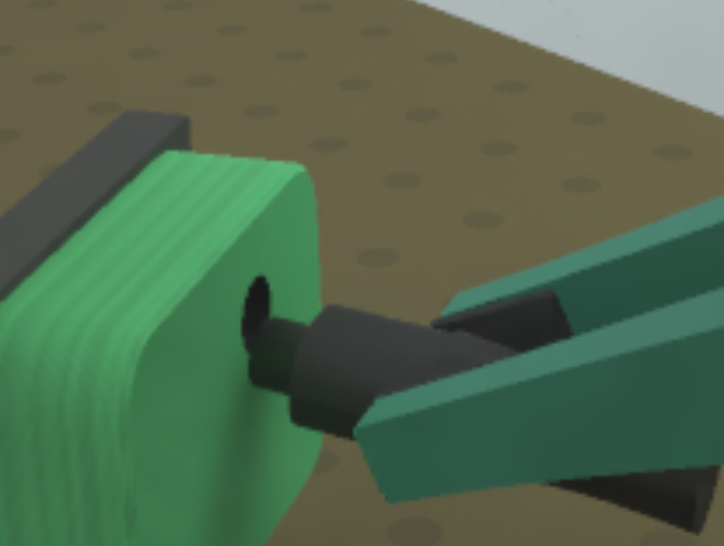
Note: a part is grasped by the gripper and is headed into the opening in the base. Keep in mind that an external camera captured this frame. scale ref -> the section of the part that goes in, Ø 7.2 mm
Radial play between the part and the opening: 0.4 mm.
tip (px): (262, 350)
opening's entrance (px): (256, 314)
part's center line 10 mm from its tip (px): (355, 374)
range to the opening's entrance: 20.9 cm
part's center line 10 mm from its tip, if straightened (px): (357, 363)
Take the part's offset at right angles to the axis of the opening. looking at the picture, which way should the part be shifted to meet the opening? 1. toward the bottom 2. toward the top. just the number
2
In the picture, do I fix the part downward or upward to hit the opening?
Fix it upward in the picture.
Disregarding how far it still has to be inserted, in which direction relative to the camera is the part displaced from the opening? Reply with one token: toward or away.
away
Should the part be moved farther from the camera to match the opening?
No
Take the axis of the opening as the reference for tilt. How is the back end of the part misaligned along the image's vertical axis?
Tilted down
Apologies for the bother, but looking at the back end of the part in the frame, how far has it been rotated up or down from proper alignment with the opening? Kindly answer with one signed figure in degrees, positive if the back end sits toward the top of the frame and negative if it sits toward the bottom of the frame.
-6°
